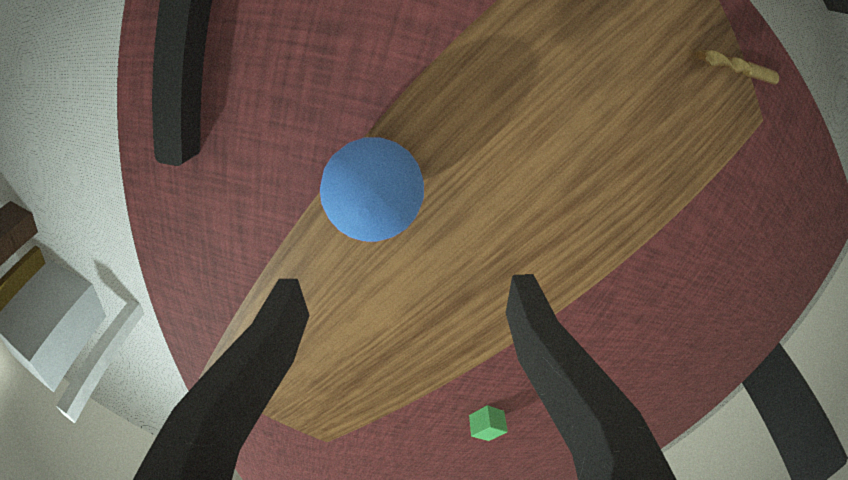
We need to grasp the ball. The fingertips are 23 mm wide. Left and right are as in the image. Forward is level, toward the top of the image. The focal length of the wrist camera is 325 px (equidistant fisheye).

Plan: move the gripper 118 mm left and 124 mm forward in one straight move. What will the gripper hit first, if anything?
Nothing

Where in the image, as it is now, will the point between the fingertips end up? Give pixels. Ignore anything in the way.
[113, 42]

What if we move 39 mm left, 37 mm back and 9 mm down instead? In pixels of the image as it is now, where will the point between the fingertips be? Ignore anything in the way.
[335, 336]

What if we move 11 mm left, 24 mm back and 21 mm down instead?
[386, 305]
